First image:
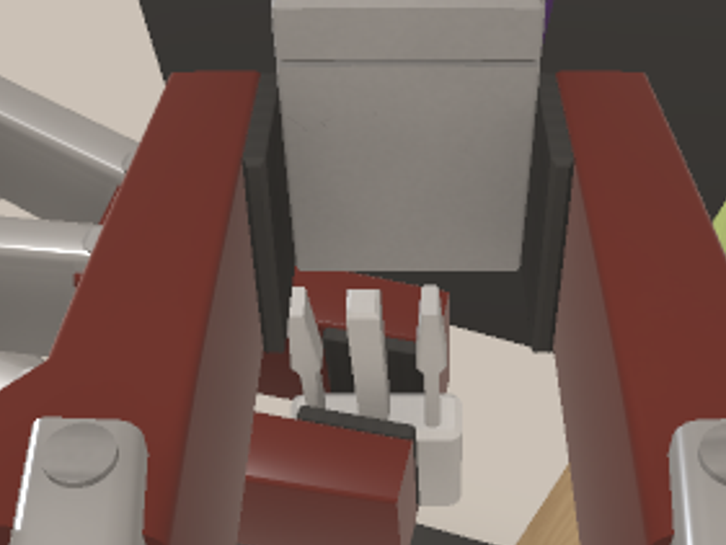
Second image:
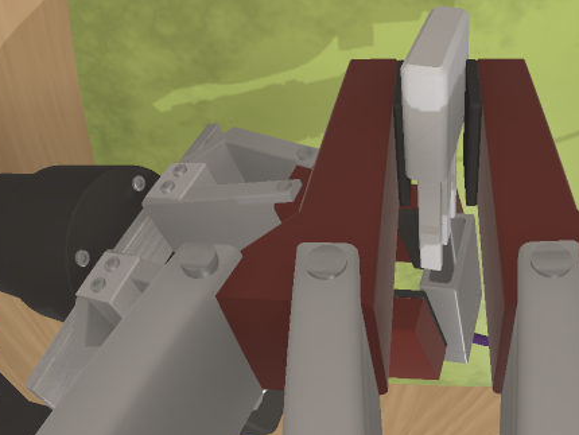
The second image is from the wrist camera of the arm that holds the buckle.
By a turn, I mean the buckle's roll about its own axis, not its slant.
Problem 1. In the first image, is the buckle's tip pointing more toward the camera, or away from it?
Toward
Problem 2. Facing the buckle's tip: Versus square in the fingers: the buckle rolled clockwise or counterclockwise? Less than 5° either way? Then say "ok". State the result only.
Counterclockwise
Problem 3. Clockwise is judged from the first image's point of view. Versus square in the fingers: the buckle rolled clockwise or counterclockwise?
Counterclockwise
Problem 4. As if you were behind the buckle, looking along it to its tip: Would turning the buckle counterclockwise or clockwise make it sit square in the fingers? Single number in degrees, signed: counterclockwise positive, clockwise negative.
12
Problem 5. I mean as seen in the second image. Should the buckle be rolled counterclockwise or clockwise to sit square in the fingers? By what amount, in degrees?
Counterclockwise, 12°
